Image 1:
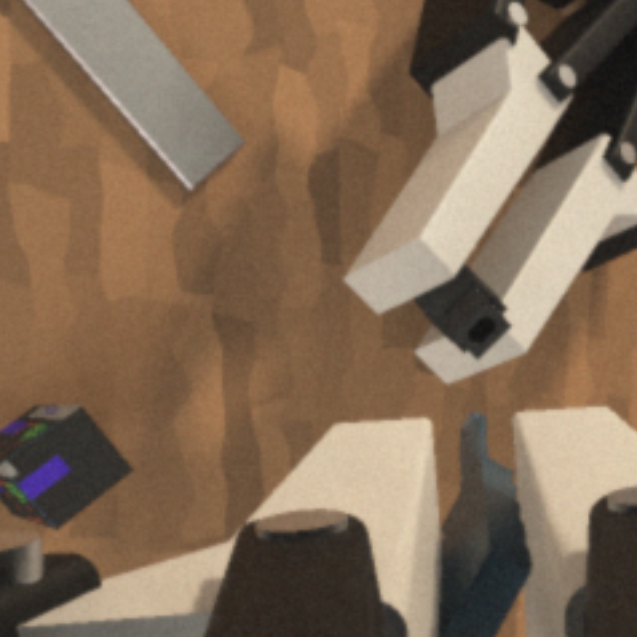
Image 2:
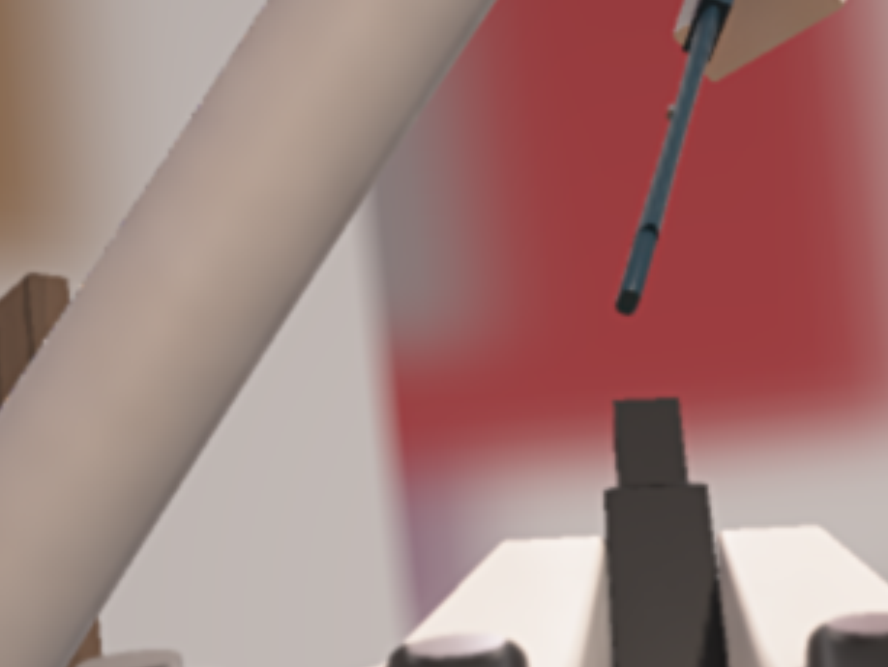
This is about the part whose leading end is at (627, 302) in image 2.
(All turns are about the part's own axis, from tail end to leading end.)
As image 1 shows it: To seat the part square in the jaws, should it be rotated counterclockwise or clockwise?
Counterclockwise

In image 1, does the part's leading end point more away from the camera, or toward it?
Away

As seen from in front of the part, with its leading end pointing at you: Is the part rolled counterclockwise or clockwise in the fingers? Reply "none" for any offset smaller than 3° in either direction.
Counterclockwise
